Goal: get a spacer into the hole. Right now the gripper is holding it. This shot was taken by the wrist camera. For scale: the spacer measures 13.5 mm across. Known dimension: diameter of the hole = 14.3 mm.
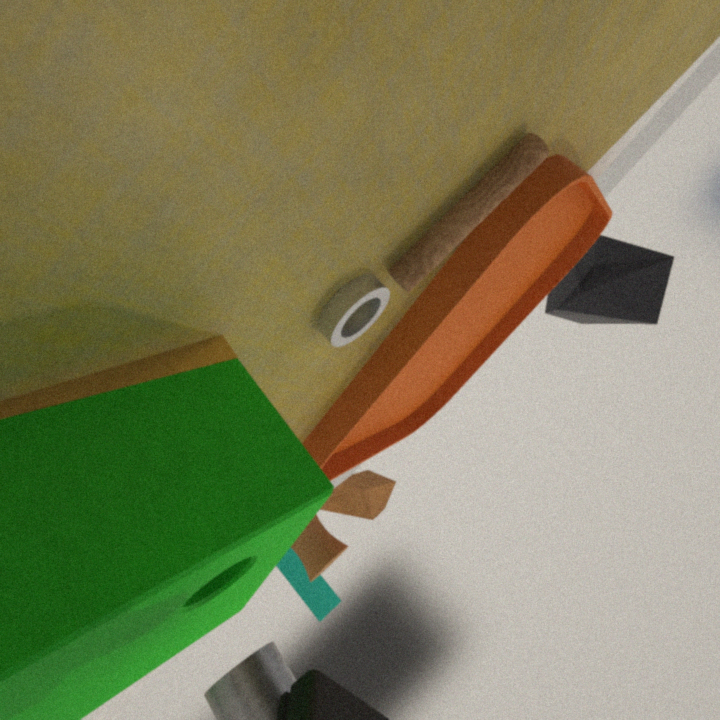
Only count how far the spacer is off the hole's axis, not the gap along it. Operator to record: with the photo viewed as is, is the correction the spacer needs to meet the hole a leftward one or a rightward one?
Rightward
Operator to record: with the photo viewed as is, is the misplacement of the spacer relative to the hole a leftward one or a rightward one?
Leftward
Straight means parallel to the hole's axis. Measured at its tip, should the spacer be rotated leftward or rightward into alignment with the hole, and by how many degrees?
Leftward, 1.6°
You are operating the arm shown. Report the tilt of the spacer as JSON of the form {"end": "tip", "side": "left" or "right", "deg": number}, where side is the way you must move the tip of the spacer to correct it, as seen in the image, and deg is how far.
{"end": "tip", "side": "left", "deg": 1.6}
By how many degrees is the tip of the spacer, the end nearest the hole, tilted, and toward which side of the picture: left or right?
1.6° to the right
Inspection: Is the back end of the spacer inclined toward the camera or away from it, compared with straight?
The back end is inclined 1.6° toward the camera.
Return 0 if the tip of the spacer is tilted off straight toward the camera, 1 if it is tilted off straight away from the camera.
1
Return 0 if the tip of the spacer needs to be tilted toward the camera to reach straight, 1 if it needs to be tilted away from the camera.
0
